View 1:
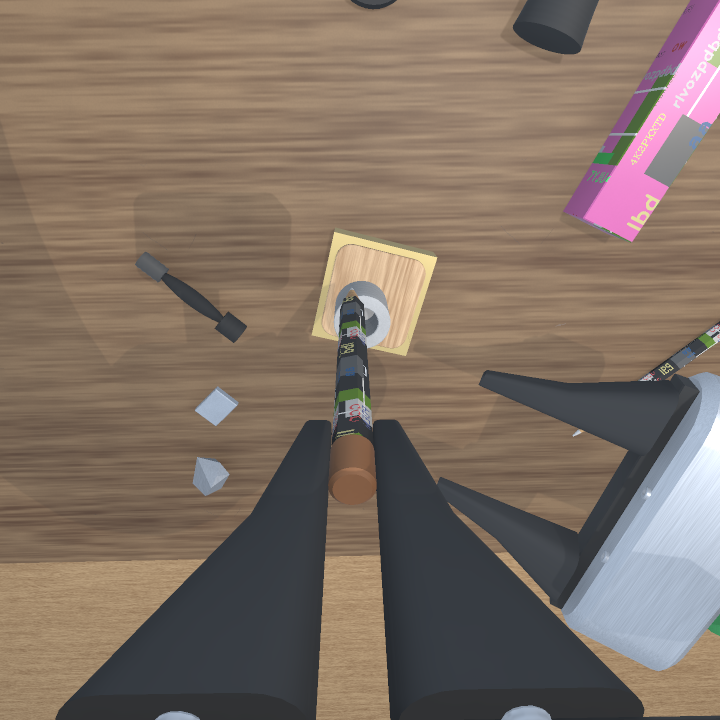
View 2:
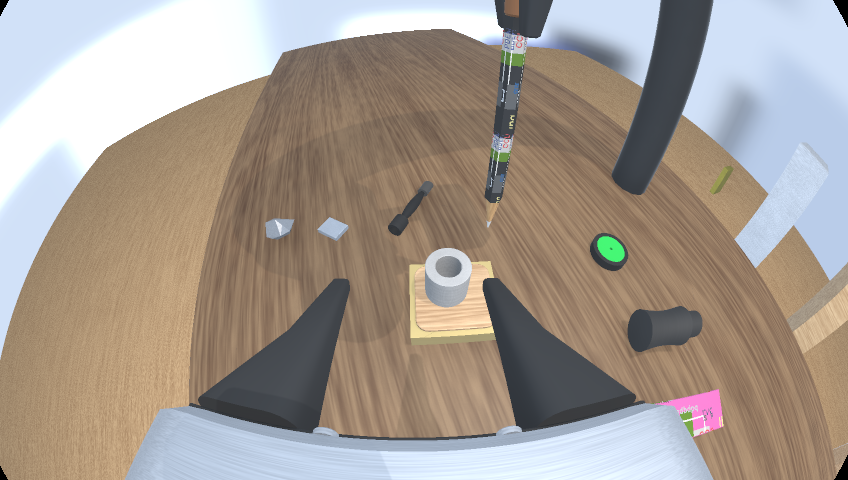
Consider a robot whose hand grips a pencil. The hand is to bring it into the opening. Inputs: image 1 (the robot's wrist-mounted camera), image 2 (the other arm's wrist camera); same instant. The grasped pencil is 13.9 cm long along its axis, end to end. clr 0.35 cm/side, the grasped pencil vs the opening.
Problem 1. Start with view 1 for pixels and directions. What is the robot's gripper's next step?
Shift the pencil 4.7 mm to the right and 27.3 mm away from the viewer. Then push it straight in.
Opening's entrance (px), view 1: (362, 323)
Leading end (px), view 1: (351, 288)
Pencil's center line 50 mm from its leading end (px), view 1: (352, 329)
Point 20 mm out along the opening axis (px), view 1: (362, 337)
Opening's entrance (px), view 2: (448, 266)
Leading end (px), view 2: (487, 226)
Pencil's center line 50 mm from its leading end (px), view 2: (499, 162)
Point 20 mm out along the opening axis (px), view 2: (450, 247)
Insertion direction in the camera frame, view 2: [0.02, 0.64, 0.77]
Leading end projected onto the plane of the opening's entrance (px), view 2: (482, 250)
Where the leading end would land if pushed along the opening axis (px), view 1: (351, 275)
